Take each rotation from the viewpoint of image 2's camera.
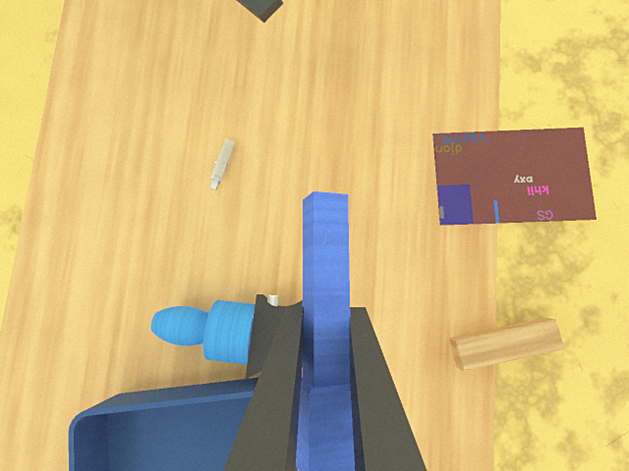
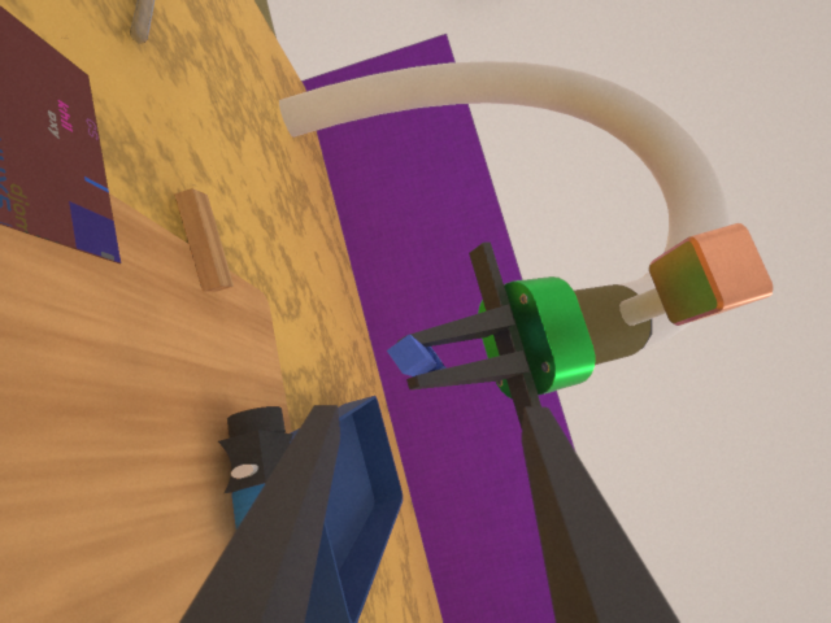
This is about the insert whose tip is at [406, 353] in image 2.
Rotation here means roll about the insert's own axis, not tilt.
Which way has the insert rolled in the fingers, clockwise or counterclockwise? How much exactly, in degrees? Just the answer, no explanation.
20 degrees counterclockwise
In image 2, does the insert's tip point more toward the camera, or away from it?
Toward
